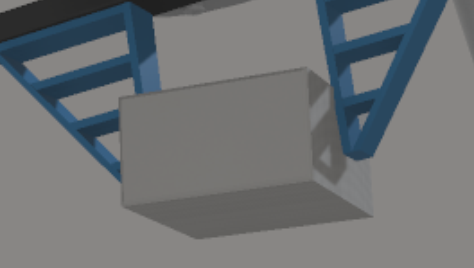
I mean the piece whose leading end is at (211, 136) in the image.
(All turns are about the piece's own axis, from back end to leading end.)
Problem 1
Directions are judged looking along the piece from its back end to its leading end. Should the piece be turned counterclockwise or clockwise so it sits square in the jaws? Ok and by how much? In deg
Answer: clockwise, 6 deg
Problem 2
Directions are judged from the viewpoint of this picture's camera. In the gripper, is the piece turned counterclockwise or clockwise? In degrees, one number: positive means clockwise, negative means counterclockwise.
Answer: 6
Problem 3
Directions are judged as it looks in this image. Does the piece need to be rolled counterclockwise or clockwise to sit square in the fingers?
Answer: counterclockwise
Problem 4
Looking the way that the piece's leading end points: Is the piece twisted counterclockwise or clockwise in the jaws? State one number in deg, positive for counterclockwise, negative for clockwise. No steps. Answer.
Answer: 6
